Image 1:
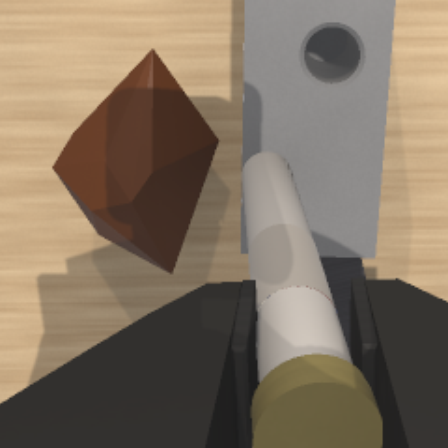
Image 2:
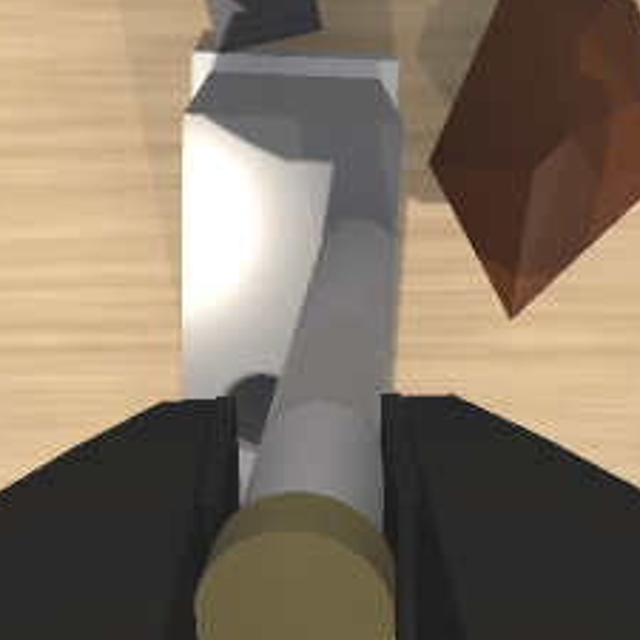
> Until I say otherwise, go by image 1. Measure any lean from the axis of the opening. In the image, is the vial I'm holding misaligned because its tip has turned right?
No
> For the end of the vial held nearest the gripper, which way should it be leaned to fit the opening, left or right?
left
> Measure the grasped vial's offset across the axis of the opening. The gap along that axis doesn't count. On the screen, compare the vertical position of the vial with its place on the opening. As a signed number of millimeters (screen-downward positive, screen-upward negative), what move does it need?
-25.4 mm
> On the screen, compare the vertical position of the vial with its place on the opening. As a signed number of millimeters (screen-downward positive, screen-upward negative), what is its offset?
+25.4 mm
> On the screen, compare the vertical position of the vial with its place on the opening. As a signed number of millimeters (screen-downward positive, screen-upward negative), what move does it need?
-25.4 mm
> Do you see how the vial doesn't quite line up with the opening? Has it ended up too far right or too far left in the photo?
It's ended up too far left.
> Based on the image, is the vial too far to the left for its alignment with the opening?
Yes
